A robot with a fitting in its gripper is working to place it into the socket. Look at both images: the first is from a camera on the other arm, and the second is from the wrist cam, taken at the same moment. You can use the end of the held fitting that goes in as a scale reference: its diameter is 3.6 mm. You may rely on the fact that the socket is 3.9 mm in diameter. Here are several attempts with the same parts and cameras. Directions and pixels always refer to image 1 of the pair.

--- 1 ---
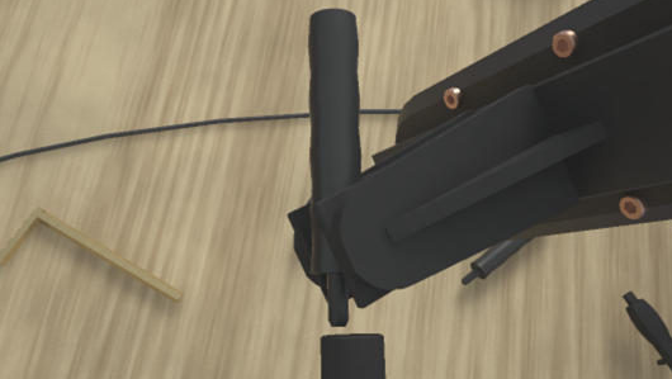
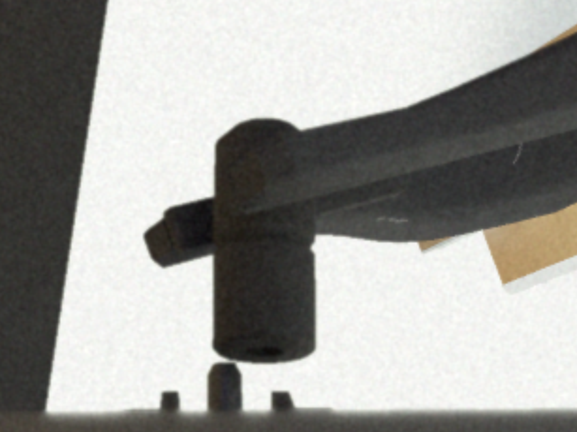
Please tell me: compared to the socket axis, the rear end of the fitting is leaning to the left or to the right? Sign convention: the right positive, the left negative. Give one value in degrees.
1
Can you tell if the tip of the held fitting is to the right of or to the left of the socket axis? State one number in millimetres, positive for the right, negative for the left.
-2.2
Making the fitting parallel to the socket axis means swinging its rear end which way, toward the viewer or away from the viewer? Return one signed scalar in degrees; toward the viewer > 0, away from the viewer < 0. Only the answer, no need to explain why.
-1
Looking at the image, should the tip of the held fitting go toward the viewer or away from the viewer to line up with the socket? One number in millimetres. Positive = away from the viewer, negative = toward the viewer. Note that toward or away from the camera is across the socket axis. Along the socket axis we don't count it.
-3.3
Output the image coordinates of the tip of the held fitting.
(338, 326)
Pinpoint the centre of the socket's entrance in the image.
(352, 334)
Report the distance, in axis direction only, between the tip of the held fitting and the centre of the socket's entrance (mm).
1.2

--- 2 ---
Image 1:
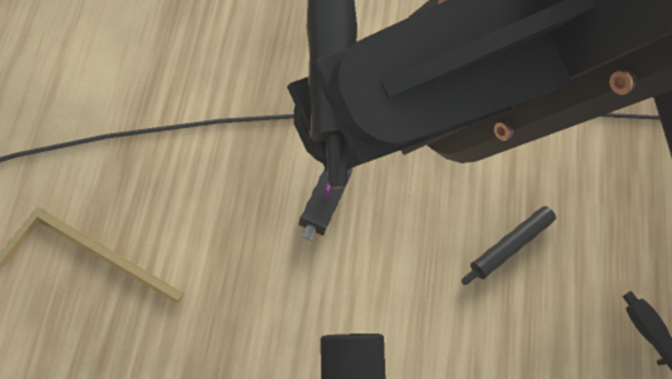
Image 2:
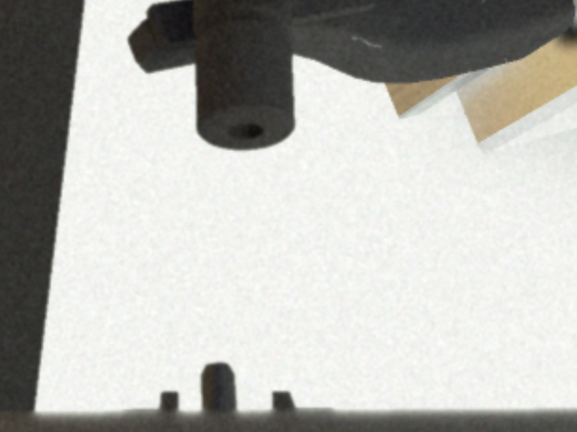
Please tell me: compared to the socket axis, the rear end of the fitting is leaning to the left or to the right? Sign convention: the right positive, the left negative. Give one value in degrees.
-1
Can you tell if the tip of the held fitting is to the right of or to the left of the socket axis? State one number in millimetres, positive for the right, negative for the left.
-1.6
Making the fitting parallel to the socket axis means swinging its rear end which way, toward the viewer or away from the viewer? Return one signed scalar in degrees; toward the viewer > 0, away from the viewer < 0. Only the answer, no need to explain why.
-2
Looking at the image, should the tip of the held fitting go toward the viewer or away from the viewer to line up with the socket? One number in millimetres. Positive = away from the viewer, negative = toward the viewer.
-3.2
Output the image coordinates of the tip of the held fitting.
(338, 187)
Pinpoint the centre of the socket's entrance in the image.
(352, 334)
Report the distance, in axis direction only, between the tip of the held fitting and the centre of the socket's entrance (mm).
25.4

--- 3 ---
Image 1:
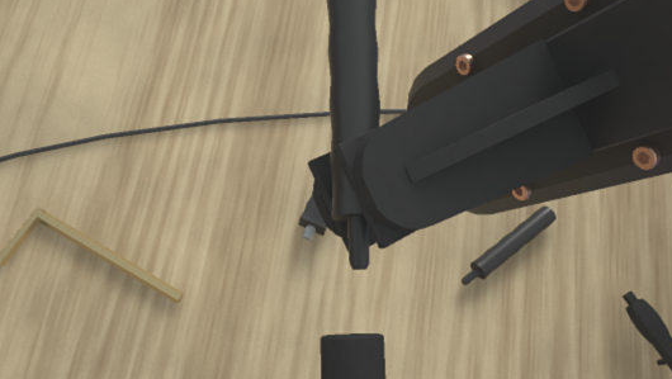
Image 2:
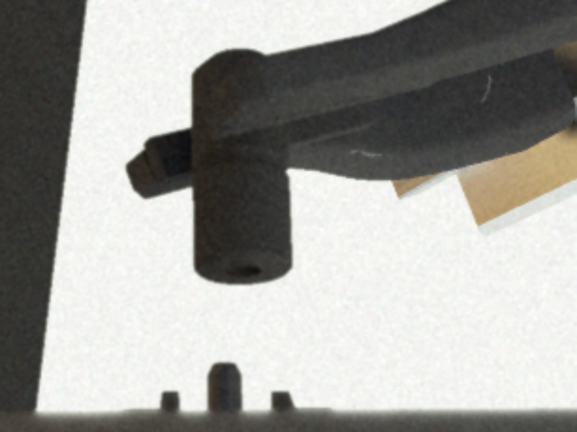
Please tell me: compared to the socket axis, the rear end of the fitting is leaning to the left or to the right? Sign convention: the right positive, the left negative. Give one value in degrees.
0
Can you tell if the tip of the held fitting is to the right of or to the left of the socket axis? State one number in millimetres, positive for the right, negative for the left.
1.6
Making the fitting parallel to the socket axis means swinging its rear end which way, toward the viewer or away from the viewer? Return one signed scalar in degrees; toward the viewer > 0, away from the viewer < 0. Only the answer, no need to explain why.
0
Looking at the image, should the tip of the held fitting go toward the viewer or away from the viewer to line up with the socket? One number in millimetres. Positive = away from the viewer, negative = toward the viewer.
-3.5
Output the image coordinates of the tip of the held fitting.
(359, 269)
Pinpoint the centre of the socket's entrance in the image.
(352, 334)
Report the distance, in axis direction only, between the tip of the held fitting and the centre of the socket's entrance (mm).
10.9
